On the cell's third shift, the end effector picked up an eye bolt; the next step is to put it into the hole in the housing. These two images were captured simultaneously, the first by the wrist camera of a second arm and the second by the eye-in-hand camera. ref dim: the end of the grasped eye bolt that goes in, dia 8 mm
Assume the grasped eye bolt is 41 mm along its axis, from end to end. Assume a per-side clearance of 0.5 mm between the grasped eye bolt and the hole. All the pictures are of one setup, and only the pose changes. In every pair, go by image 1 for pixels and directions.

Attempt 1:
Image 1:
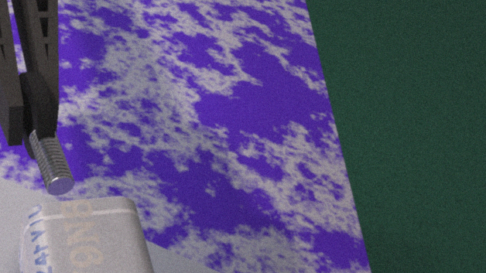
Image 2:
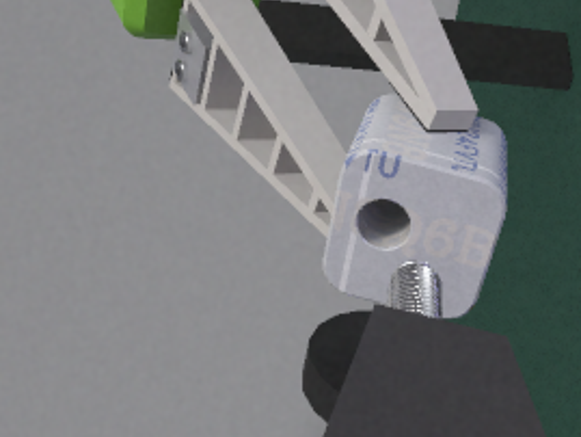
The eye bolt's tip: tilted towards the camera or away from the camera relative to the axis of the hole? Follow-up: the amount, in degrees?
1° towards
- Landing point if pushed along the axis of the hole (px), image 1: (70, 234)

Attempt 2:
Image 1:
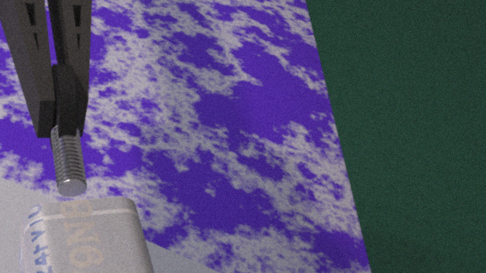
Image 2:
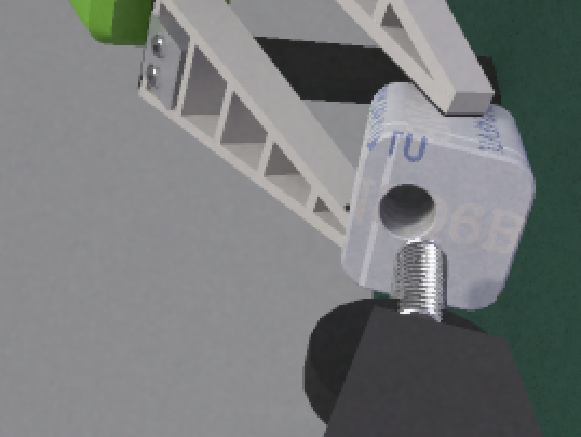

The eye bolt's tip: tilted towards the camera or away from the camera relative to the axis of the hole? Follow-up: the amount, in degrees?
1° away
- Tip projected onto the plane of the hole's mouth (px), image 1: (79, 224)

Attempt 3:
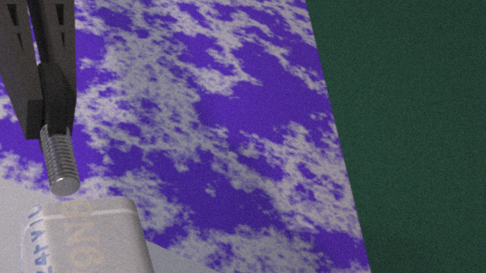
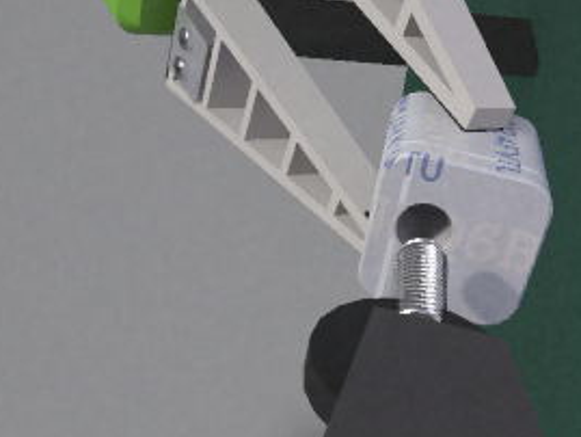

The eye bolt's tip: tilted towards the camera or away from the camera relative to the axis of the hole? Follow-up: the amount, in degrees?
0°
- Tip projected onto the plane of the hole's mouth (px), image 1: (72, 219)

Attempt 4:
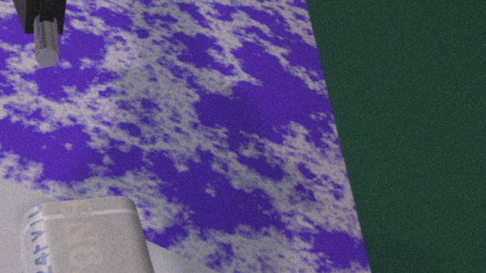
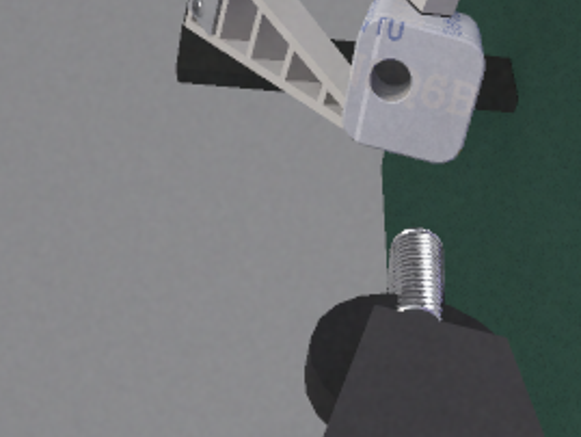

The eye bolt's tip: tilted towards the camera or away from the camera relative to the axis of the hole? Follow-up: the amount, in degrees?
4° towards
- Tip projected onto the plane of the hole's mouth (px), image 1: (85, 237)

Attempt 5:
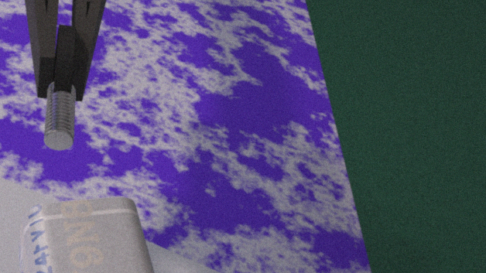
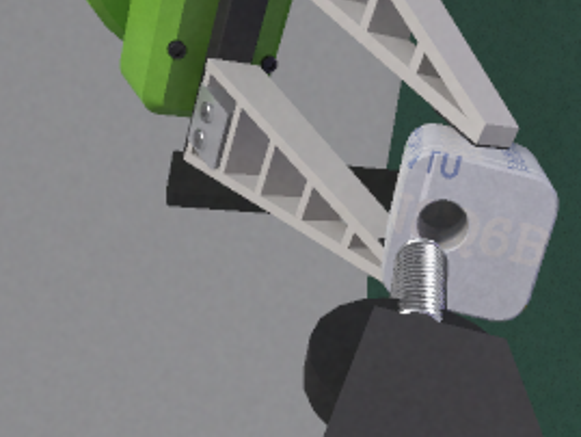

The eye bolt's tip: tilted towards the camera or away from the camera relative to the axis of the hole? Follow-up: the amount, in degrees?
3° towards
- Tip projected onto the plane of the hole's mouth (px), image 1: (72, 210)

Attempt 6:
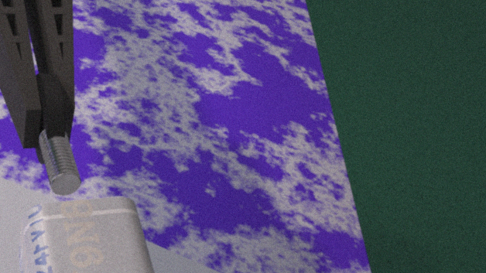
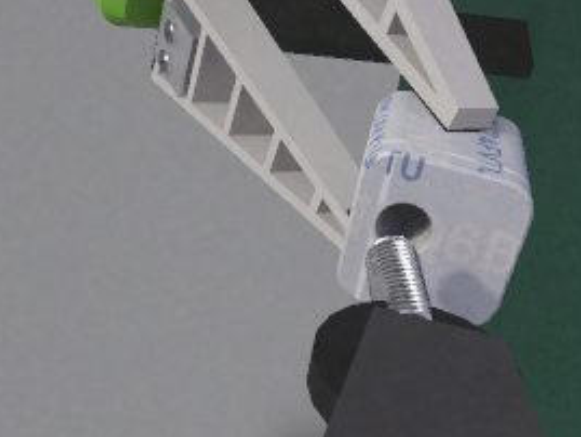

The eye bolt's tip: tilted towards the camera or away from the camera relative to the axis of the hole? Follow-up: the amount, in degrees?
10° towards
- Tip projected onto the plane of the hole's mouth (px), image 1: (72, 216)
